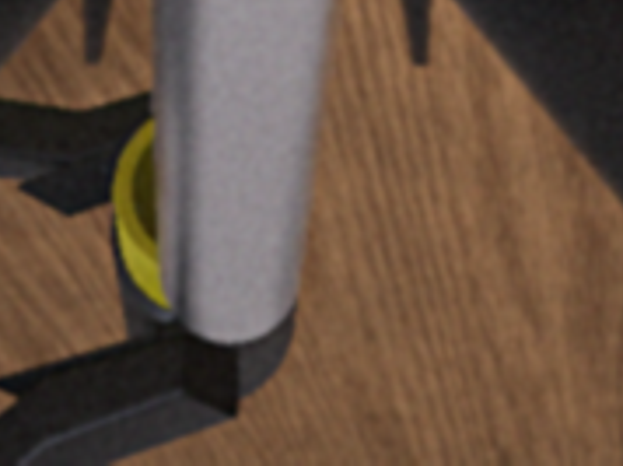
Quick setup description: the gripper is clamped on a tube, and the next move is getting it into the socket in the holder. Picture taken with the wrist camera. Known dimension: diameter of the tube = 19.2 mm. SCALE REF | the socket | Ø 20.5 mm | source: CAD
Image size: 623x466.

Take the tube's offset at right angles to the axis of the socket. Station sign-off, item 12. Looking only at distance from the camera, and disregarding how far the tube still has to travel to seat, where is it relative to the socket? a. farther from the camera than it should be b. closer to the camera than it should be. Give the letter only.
b
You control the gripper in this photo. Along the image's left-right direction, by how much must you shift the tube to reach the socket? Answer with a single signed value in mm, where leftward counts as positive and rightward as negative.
+3.2 mm
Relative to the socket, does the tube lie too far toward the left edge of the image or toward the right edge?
It lies too far toward the right edge.
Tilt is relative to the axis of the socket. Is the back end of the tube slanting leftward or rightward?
It slants rightward.
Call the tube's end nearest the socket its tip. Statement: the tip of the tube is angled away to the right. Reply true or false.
false
